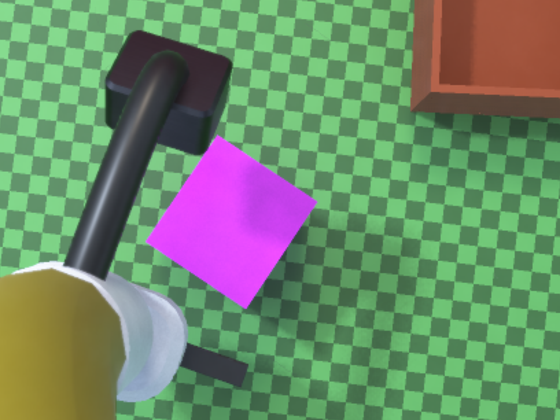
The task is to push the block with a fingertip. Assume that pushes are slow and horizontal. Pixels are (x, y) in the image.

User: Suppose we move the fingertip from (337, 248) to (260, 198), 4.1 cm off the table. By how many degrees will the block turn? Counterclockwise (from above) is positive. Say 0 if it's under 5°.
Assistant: 41
